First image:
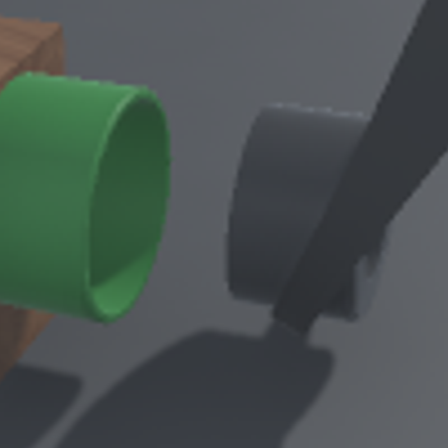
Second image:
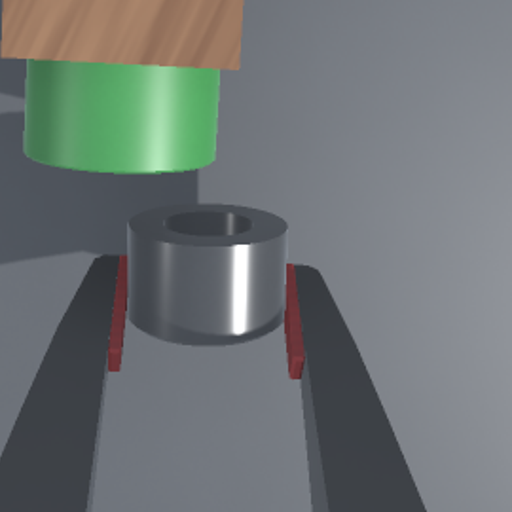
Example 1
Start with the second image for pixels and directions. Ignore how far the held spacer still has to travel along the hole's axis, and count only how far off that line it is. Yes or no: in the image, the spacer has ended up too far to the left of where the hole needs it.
No
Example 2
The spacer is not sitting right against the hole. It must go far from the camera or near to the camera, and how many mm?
Near to the camera, by 4.9 mm.
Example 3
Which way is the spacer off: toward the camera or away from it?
Away from the camera, 4.9 mm.
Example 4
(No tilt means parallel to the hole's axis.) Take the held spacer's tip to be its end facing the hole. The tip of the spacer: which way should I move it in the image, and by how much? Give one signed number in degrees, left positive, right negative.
-2°
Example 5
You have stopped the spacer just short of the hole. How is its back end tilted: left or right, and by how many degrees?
Right, 2°
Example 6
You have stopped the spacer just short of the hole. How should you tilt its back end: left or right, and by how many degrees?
Left, 2°
